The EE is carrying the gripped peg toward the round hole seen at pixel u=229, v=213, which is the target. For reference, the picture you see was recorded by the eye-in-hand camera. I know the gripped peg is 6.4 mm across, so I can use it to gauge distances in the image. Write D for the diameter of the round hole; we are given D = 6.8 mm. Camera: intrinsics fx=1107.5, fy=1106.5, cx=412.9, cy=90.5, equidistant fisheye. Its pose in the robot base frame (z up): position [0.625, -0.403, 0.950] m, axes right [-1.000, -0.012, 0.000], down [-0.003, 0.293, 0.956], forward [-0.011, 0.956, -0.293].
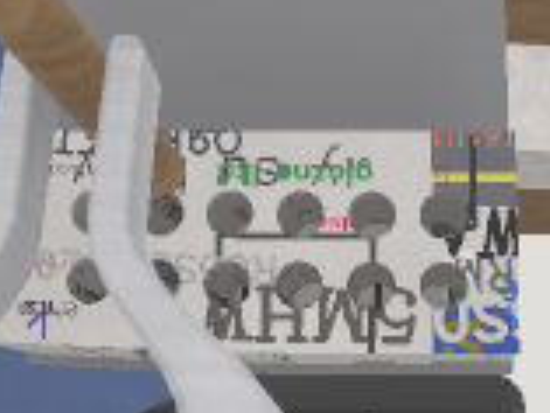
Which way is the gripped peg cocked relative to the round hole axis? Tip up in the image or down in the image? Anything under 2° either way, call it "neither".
Down

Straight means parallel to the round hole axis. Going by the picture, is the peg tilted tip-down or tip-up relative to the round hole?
tip-down

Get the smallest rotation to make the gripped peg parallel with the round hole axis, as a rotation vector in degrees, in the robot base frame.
[-3, 0, -1]

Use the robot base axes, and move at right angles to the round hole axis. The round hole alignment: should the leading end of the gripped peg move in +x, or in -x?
-x

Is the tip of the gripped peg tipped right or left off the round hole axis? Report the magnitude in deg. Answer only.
Right, 1°

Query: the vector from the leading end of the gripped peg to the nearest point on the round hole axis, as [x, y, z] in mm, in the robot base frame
[-4.2, 0.0, -0.1]
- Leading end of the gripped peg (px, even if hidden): (161, 173)
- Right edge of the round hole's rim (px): (253, 213)

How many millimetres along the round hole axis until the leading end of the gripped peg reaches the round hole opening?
Hard to tell from nearly end-on: roughly 12 to 29 mm. A side view would help.
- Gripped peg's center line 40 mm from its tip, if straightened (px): (61, 69)
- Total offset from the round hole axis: 4 mm
